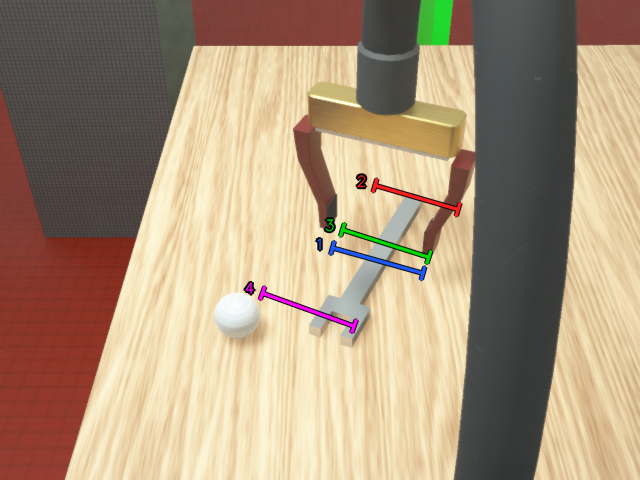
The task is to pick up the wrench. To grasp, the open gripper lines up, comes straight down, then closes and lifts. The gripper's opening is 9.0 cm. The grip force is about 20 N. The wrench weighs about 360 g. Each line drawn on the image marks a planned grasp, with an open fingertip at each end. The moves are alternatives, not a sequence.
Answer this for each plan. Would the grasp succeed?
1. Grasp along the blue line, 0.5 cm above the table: Yes
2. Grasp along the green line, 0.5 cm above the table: Yes
